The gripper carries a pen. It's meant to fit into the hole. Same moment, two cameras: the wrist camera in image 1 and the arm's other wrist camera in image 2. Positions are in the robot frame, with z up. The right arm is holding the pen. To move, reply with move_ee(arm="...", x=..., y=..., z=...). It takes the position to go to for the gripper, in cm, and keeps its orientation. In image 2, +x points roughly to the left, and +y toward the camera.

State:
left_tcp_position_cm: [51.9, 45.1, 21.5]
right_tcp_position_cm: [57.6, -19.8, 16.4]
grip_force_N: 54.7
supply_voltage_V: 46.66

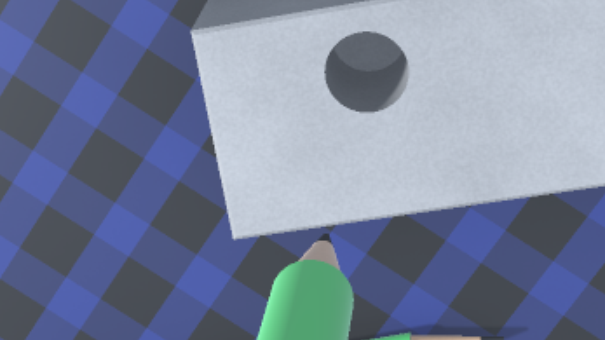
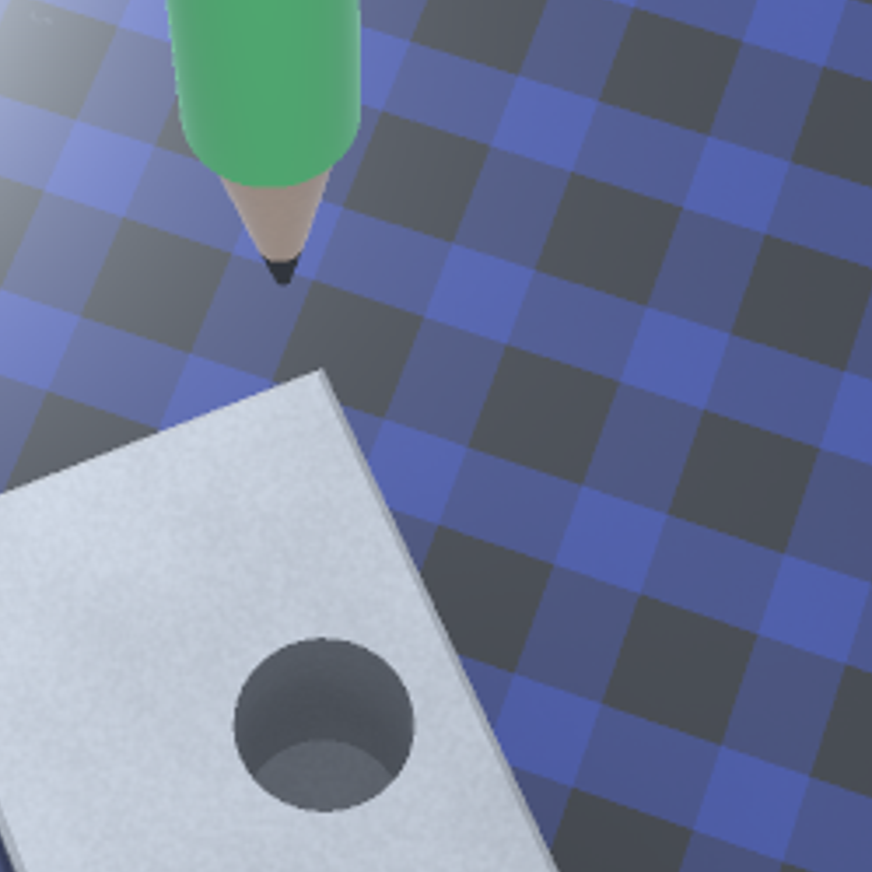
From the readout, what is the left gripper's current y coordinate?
45.1 cm
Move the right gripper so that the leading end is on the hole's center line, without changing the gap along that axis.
move_ee(arm="right", x=57.3, y=-19.4, z=16.4)
